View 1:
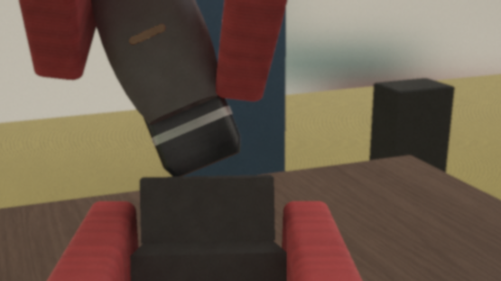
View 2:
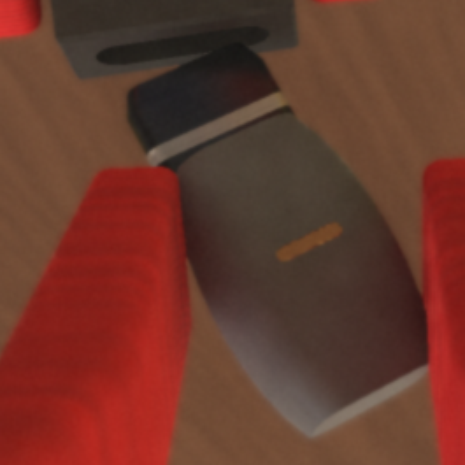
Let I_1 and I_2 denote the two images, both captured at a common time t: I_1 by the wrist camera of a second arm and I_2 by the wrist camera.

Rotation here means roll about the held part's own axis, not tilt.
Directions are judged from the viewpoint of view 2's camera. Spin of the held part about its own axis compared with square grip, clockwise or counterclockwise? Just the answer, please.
Clockwise
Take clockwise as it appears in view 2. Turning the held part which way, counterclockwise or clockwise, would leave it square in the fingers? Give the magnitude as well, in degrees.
Counterclockwise, 11°
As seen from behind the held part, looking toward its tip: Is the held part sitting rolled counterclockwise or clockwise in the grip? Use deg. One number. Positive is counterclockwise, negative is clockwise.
-11
